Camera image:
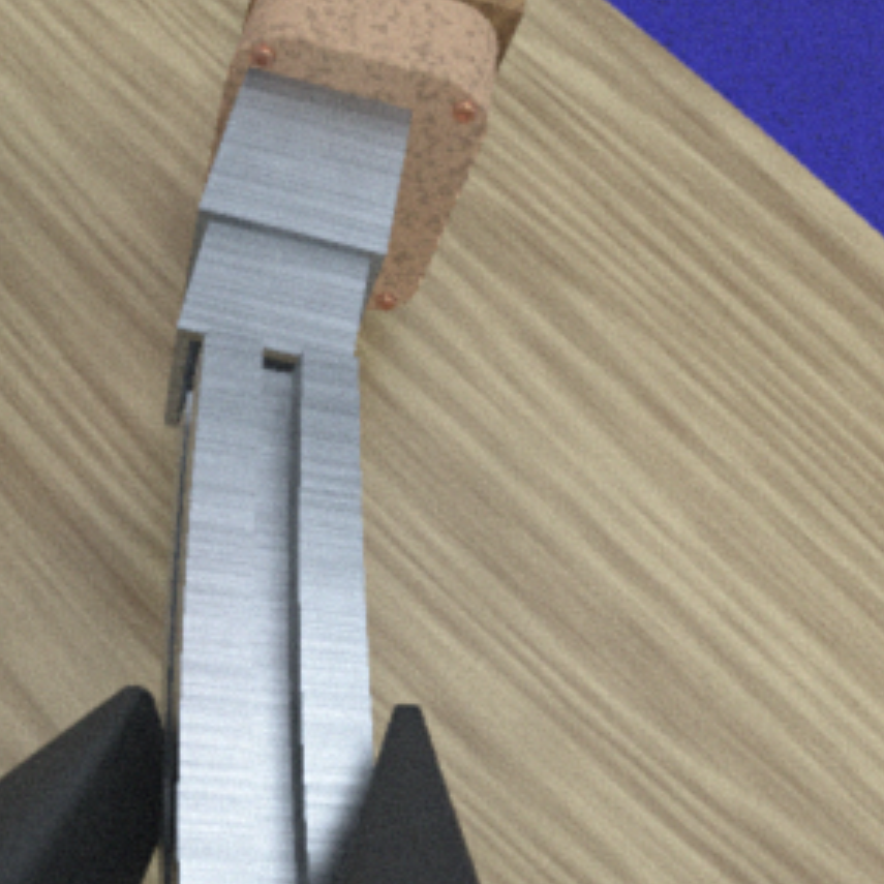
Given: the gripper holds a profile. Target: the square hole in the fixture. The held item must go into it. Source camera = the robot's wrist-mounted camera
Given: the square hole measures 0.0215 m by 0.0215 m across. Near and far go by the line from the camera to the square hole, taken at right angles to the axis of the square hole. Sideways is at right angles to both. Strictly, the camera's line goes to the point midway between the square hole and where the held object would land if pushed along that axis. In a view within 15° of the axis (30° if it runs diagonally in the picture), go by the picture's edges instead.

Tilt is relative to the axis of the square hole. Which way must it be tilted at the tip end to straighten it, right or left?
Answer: right
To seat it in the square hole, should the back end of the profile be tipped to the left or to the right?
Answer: left
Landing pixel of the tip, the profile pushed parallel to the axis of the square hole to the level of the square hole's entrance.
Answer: [278, 332]
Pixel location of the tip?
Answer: [265, 391]
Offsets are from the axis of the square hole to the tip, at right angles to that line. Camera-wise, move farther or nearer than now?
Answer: Farther
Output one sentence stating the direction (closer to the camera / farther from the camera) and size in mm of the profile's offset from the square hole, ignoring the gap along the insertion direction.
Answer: The profile is 17 mm closer to the camera.
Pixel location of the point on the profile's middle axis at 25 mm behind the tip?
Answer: [259, 553]
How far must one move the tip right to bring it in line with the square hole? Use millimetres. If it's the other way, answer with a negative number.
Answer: -2
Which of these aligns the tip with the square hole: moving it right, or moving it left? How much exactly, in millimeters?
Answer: 2 mm left
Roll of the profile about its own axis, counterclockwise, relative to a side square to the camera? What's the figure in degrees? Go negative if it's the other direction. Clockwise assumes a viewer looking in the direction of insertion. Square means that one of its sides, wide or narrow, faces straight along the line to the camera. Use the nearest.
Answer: -11
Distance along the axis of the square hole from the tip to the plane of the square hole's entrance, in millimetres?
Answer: 10 mm
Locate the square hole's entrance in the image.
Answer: [251, 397]
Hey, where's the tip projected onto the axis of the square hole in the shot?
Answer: [239, 454]
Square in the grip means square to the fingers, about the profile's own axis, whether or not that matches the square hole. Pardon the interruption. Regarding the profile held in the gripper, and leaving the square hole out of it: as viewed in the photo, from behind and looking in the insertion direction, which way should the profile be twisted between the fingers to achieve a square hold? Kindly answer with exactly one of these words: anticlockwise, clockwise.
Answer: anticlockwise
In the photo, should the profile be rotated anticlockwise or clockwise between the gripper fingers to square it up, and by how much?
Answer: It should be rotated 28° anticlockwise between the fingers.
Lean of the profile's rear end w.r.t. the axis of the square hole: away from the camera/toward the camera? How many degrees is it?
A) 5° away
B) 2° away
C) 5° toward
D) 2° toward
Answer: C
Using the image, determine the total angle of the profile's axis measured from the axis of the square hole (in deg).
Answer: 9
